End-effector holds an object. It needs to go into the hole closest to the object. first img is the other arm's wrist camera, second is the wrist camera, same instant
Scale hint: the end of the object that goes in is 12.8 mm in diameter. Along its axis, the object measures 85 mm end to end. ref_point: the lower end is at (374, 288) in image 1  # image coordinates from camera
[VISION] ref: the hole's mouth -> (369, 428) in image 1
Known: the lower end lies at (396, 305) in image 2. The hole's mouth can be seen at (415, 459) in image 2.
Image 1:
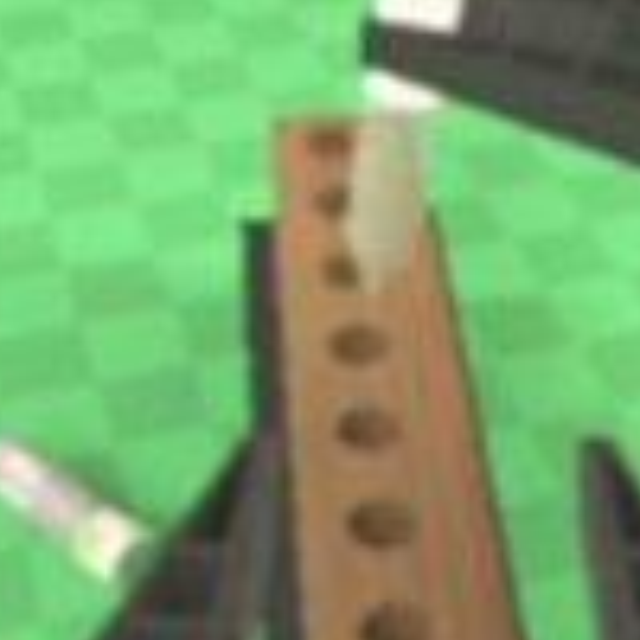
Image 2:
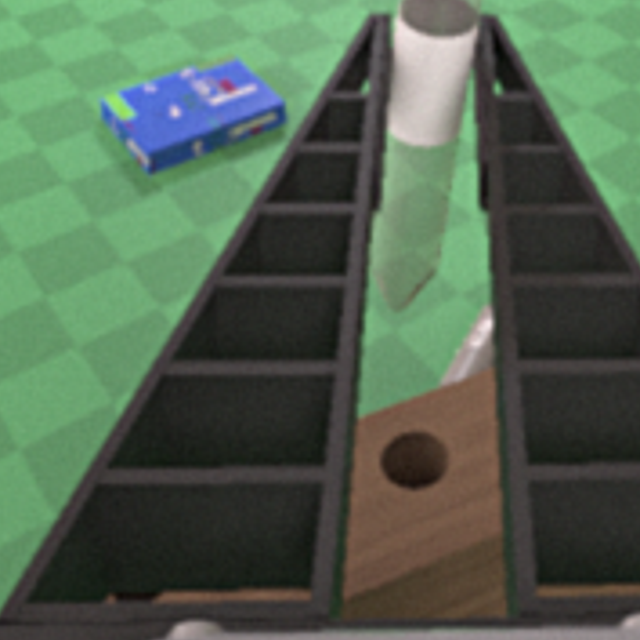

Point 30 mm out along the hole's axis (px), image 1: (370, 313)
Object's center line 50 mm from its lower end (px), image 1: (411, 48)
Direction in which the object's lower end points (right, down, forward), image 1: [-0.17, 0.85, 0.50]
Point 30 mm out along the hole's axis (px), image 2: (415, 337)
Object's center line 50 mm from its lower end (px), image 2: (428, 81)
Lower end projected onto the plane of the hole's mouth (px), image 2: (397, 469)
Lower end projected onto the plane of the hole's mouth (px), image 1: (374, 442)

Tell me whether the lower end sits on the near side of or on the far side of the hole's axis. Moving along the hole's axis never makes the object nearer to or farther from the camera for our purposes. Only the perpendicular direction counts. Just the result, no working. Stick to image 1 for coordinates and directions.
Near side

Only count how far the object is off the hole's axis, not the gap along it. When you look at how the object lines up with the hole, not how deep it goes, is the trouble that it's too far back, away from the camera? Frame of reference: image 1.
No

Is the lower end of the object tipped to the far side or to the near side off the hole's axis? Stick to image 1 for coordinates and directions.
Near side

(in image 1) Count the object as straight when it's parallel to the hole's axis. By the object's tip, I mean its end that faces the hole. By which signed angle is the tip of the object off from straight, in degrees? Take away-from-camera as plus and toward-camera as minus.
-4°

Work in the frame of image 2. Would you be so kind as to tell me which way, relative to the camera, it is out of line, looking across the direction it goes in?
Toward the camera

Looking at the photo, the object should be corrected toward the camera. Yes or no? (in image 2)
No
